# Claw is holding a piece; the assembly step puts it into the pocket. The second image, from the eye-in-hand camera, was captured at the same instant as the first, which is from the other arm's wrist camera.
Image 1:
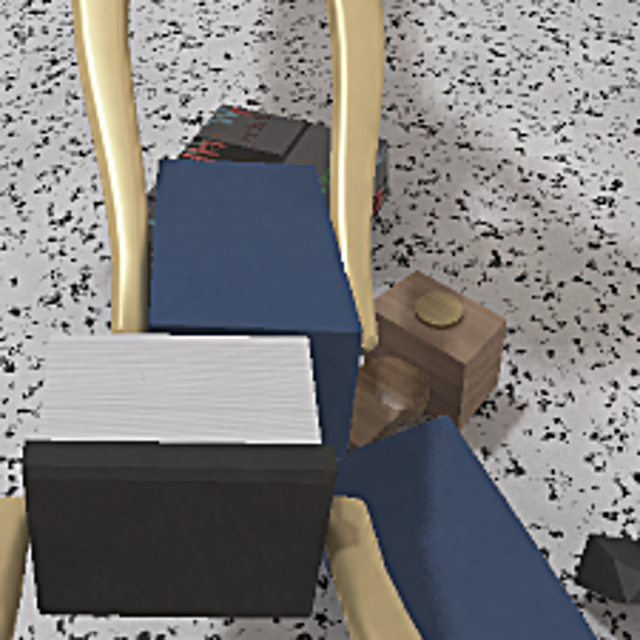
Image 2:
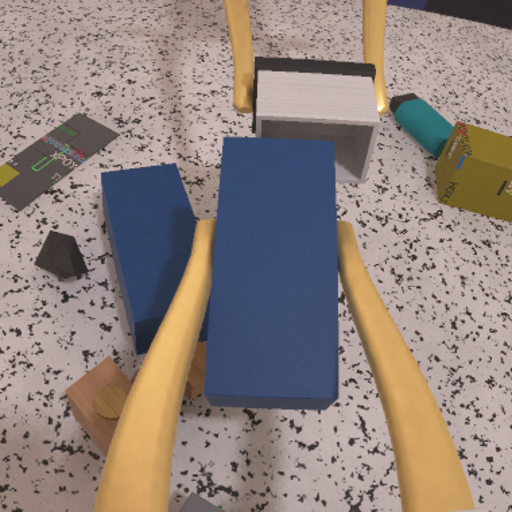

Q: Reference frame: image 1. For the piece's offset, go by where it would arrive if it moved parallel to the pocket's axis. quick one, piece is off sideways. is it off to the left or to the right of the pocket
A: to the right
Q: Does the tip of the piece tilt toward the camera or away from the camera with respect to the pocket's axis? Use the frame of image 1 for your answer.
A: Toward
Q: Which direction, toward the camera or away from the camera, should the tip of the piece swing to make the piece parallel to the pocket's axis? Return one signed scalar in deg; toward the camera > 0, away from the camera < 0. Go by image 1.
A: -11.1
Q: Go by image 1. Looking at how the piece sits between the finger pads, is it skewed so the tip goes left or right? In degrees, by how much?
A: 1.9° left
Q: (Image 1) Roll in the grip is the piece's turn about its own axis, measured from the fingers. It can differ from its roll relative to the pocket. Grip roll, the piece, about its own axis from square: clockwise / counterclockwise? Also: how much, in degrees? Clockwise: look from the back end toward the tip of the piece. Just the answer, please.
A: 0.0°
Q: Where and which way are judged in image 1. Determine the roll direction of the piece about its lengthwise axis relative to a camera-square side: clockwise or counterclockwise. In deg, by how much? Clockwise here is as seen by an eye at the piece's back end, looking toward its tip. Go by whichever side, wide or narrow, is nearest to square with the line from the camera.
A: 8.5° counterclockwise
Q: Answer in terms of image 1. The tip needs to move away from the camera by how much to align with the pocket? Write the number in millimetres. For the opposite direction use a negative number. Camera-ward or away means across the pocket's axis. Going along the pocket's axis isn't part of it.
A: -1
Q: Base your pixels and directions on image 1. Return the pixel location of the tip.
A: (252,394)
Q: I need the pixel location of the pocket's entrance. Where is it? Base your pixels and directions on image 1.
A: (177,406)
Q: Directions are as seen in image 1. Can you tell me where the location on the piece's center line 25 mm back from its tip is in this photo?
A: (245,323)
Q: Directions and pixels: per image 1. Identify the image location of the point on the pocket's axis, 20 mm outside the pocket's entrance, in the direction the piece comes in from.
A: (177,328)
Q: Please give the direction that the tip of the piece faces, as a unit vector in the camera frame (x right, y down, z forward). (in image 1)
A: [-0.04, 0.60, -0.80]
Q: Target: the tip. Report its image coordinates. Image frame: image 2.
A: (277,159)
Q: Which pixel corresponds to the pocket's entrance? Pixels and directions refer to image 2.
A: (314,151)
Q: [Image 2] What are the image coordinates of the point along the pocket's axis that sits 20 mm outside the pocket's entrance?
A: (316,198)
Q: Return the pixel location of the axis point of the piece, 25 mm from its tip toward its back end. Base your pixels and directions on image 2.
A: (275,228)
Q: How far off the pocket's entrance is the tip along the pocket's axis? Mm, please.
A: 4 mm
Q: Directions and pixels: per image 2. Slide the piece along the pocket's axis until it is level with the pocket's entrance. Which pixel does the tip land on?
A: (277,151)
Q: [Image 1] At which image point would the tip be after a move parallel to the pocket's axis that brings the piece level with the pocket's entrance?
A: (253,410)
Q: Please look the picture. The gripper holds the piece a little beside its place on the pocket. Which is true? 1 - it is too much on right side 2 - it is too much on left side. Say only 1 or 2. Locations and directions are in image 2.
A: 2
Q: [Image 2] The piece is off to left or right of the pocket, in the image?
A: Left
